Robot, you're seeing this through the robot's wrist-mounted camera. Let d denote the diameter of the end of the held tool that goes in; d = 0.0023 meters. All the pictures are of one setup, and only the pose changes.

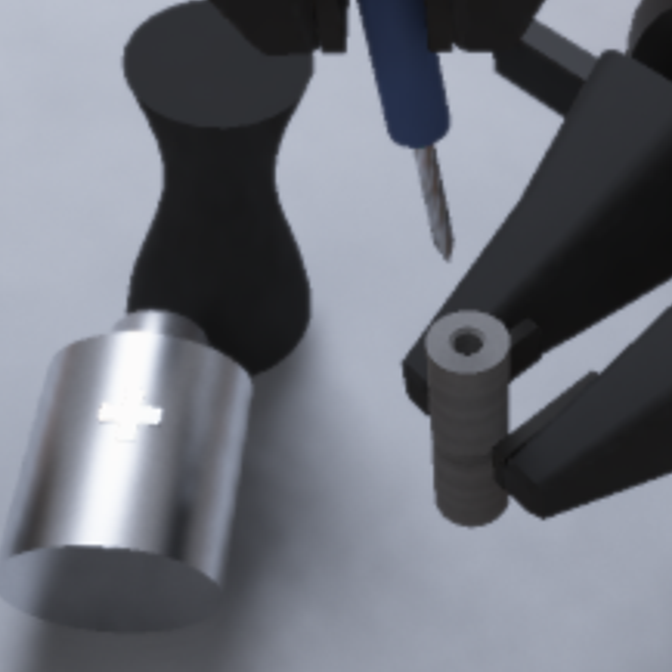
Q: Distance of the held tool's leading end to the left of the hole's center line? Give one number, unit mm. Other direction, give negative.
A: 1.8
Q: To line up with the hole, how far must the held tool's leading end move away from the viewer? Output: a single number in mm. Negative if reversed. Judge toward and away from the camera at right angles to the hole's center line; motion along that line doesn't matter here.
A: -3.9

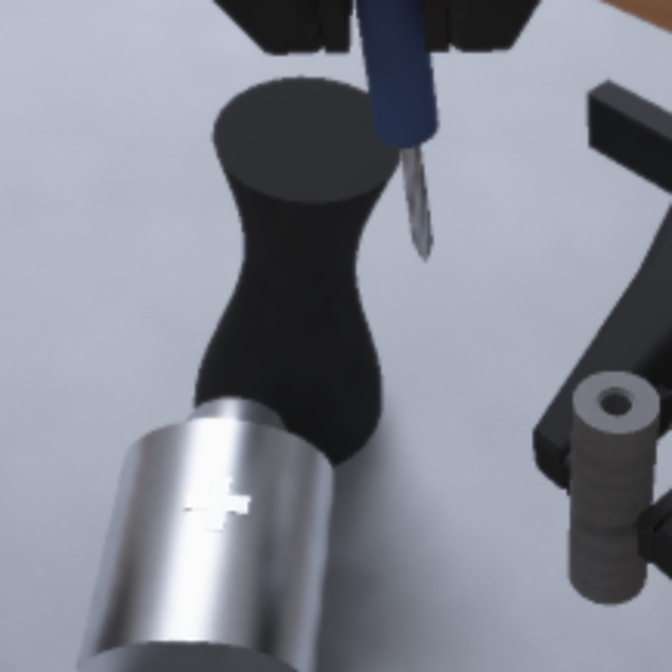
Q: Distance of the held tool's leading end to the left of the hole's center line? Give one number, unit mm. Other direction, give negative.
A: 20.9
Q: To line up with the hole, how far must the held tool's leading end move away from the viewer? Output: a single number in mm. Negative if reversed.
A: -10.2

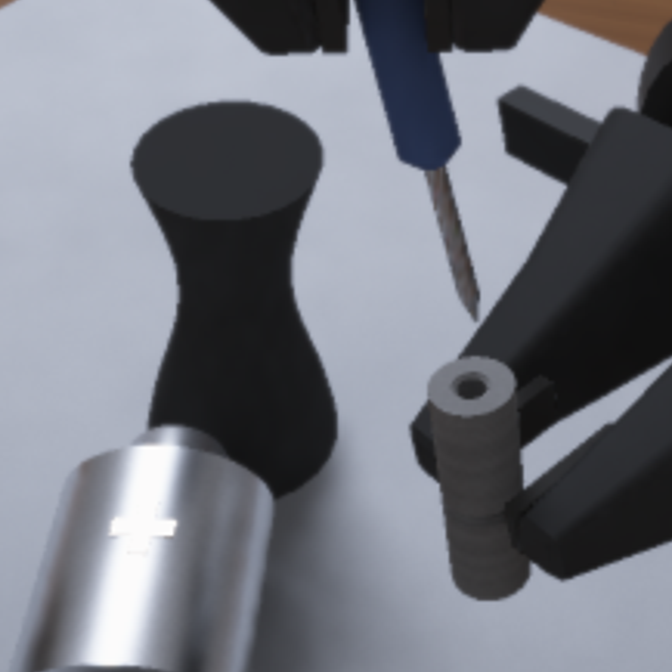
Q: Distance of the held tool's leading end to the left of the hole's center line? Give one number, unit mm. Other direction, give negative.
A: -1.3
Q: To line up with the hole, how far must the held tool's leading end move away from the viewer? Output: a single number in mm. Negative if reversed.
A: -0.8

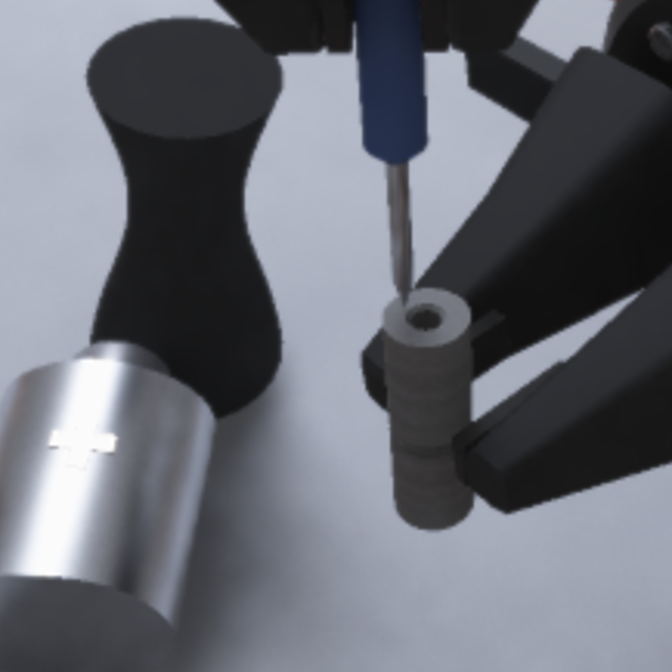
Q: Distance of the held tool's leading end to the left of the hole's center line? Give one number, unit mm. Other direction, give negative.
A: 2.2
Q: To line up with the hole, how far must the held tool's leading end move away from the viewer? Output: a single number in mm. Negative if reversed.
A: -2.0

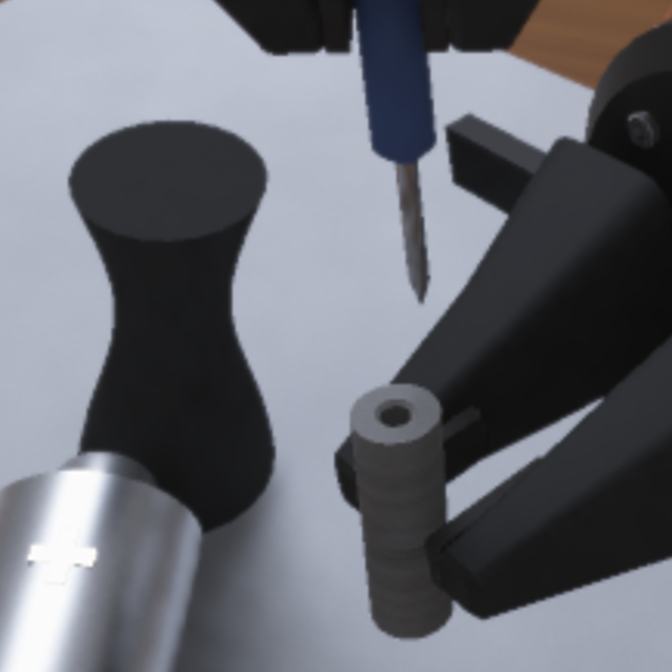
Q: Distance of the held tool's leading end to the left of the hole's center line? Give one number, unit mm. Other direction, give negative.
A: -3.7
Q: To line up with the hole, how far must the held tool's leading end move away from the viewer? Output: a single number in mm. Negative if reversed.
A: -9.1

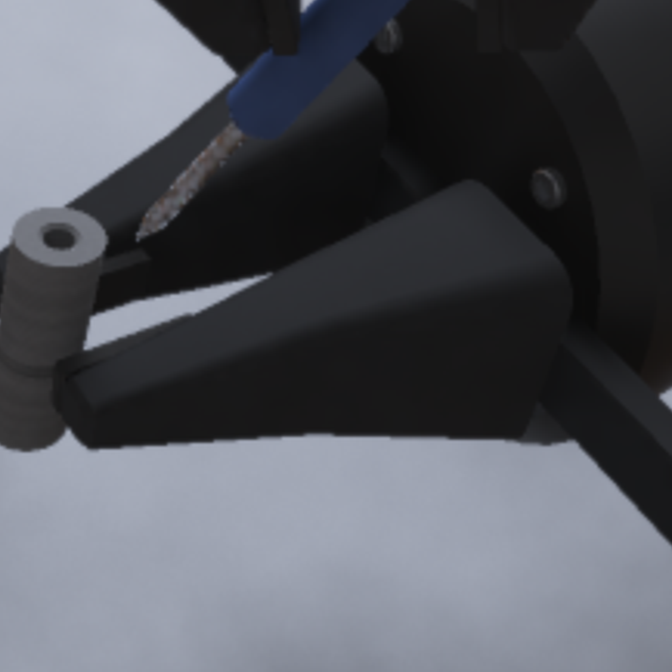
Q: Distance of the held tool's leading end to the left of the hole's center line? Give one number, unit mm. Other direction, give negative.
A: -7.7
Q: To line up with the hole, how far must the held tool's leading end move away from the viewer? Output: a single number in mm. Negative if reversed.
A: 0.9

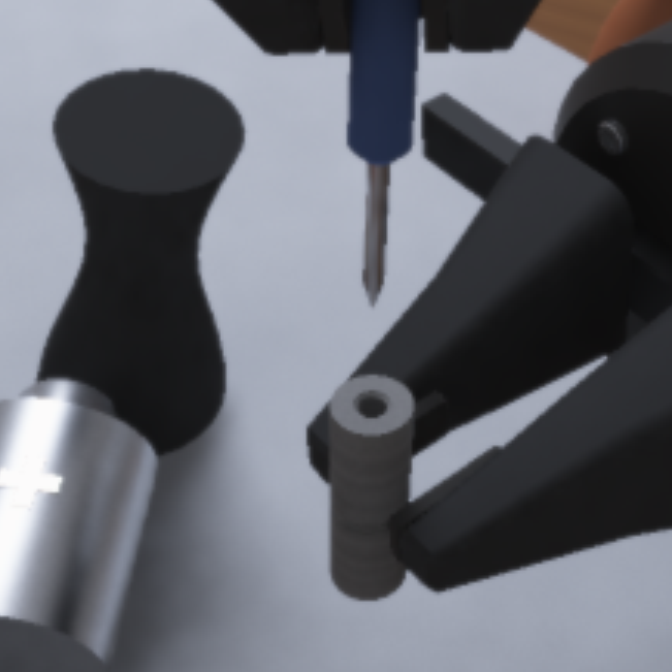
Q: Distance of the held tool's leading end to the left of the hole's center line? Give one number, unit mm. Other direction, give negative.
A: 0.2
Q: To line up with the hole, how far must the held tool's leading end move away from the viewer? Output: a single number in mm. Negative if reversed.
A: 0.0
